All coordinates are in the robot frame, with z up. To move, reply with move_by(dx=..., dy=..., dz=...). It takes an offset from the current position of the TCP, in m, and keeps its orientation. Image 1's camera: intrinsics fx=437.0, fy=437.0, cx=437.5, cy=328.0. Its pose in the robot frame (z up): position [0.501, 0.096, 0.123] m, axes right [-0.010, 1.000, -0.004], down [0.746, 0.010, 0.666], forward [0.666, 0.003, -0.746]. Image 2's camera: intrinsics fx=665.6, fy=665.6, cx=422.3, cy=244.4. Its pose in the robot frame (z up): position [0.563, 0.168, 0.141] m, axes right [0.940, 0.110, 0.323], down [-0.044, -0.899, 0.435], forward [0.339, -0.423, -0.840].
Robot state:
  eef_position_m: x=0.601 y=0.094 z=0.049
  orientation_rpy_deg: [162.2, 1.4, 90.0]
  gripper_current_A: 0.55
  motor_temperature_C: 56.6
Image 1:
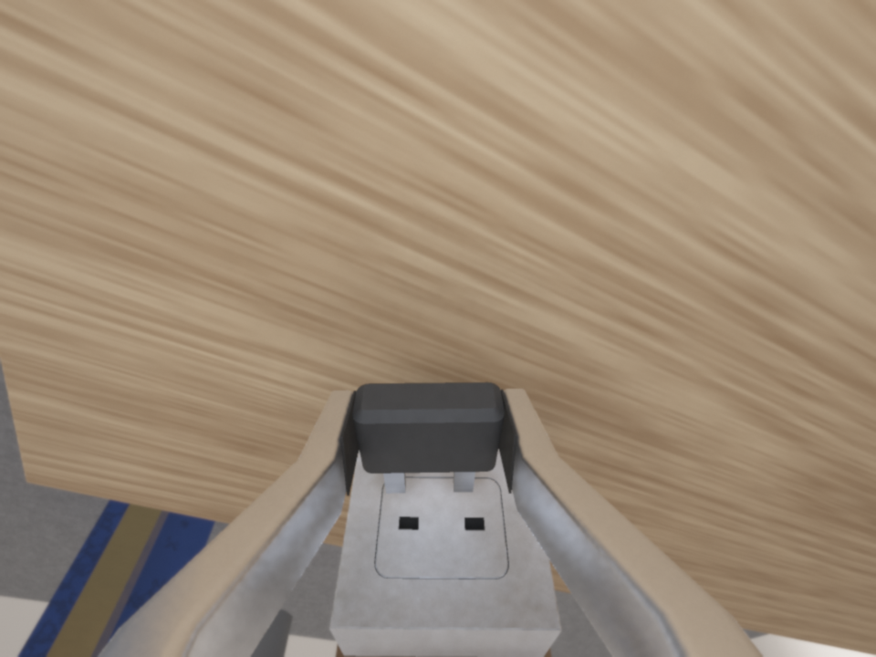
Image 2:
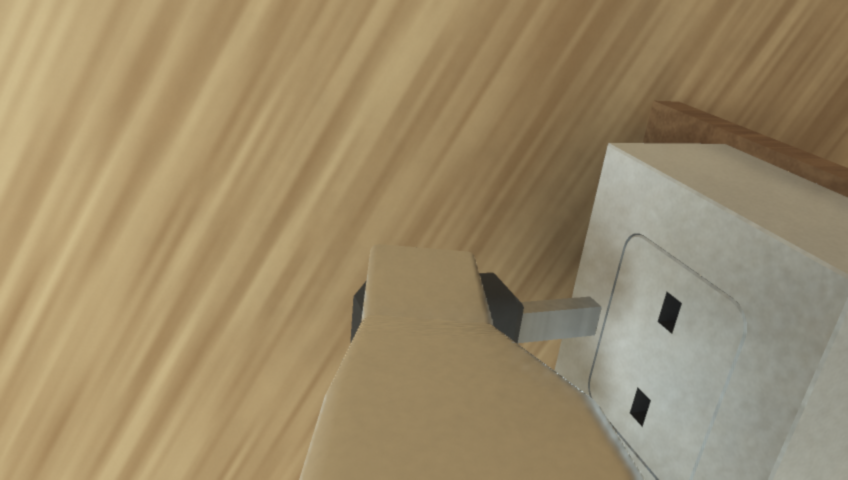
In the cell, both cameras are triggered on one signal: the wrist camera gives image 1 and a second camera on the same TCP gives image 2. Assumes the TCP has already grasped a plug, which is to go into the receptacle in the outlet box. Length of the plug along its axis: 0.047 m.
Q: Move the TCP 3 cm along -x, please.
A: move_by(dx=-0.030, dy=0.000, dz=0.000)

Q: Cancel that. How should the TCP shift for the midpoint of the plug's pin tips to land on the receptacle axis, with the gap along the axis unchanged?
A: move_by(dx=0.000, dy=0.004, dz=0.007)

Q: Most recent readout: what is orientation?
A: [162.2, 1.4, 90.0]
